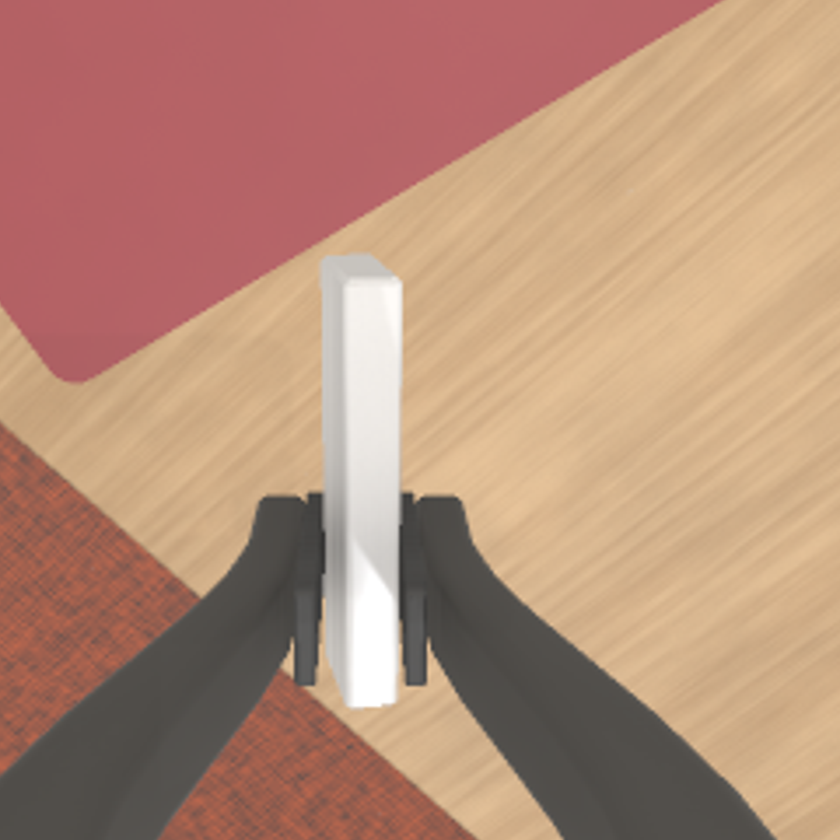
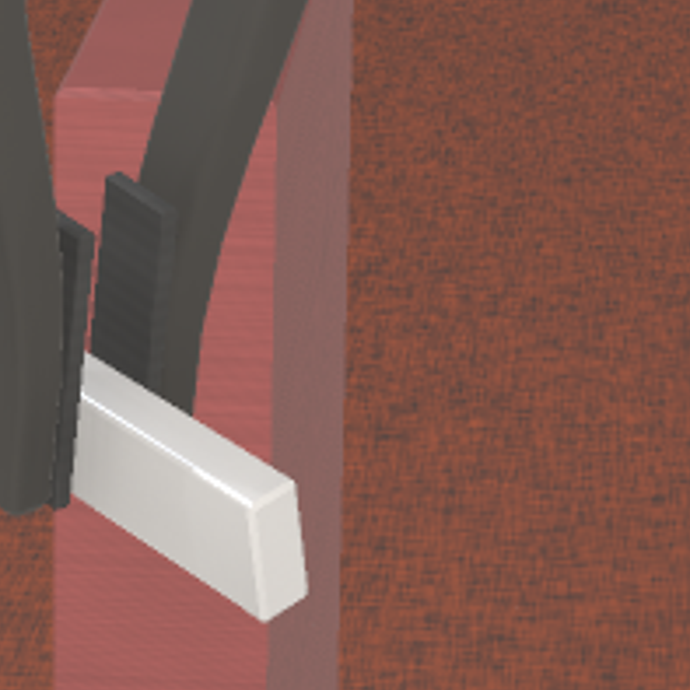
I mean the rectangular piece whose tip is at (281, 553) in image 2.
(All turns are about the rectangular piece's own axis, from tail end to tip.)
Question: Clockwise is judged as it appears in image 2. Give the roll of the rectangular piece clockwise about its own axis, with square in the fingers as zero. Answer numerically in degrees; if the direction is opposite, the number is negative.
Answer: -12
